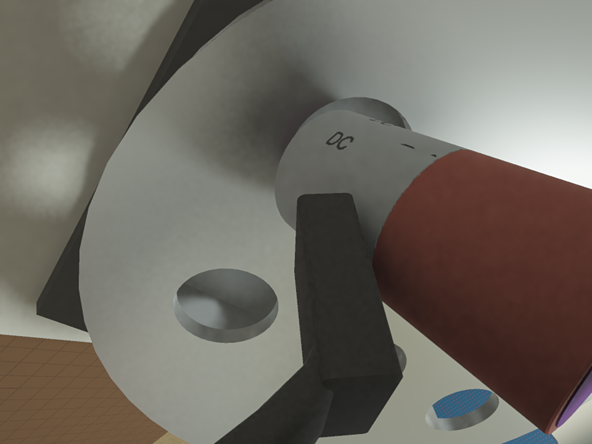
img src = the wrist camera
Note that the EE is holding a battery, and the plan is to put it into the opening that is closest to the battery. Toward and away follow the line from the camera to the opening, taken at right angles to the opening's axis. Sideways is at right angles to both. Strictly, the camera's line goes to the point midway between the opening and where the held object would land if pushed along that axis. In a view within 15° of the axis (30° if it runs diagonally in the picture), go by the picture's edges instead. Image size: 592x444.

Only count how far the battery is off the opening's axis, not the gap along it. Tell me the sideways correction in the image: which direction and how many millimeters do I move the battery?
Right, 5.3 mm
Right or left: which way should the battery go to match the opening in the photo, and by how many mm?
Right, 5.3 mm
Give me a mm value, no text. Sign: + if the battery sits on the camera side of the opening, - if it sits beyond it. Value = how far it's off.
3.0
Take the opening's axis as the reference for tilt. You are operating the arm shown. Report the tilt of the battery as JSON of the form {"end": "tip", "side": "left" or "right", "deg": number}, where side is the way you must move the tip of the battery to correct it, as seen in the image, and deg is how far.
{"end": "tip", "side": "right", "deg": 26}
